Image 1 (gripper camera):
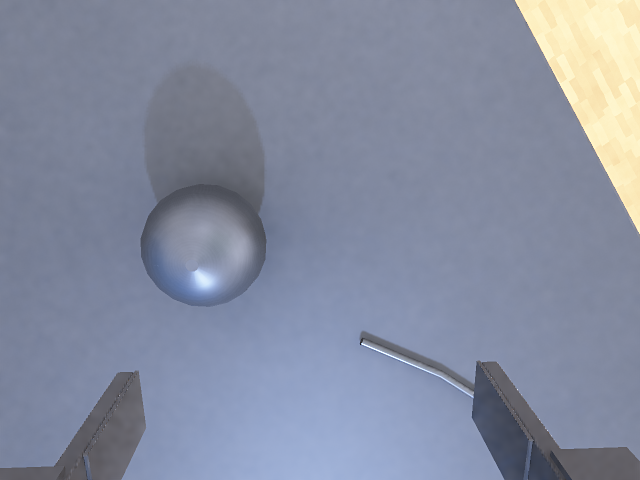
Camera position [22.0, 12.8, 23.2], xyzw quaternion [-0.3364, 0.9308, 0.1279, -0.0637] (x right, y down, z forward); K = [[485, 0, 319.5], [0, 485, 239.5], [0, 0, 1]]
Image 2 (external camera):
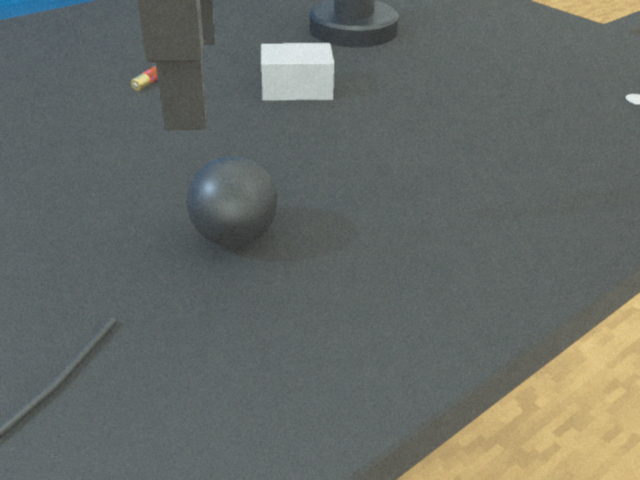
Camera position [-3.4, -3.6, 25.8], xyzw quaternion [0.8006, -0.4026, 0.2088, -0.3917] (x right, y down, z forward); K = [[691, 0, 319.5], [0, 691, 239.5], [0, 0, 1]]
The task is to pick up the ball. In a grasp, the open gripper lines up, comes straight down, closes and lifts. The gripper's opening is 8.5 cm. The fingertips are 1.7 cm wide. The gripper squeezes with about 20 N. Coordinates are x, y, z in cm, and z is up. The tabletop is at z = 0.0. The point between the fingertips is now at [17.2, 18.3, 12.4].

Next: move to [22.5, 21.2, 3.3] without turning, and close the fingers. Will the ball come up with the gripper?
Yes.

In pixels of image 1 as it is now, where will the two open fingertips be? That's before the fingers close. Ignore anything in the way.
[65, 250] and [267, 246]

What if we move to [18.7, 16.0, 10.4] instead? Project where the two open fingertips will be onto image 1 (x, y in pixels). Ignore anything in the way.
[168, 272] and [471, 265]

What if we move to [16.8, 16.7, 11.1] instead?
[204, 339] and [509, 331]
